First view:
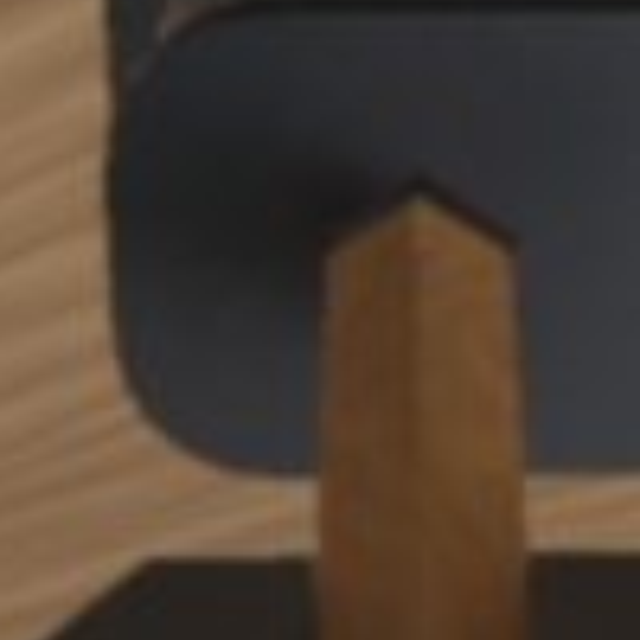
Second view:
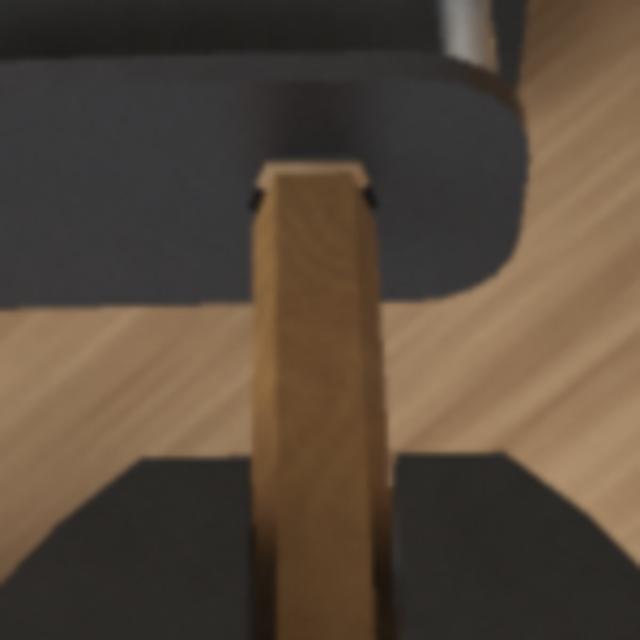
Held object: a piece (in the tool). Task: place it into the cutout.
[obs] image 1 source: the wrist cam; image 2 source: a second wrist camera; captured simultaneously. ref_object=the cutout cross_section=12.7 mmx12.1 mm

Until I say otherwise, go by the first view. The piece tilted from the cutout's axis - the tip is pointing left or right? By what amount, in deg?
0°
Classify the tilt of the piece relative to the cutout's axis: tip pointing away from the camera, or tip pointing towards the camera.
Towards
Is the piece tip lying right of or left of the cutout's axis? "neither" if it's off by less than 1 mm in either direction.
neither
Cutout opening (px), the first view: [419, 267]
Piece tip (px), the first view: [418, 277]
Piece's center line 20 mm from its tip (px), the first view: [420, 449]
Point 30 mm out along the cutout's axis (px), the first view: [424, 467]
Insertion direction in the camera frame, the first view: [0.04, -0.54, 0.84]
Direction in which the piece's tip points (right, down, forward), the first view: [0.04, -0.65, 0.76]
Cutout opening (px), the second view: [312, 193]
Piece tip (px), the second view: [314, 209]
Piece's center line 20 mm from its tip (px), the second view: [318, 361]
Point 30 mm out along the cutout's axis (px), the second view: [318, 458]
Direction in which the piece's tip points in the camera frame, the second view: [0.01, -0.80, 0.59]
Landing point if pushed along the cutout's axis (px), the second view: [313, 193]
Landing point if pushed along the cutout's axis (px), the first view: [418, 266]
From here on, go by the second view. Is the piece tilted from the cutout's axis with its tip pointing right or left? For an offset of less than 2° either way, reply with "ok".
ok
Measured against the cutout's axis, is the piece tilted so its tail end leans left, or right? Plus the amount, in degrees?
0°
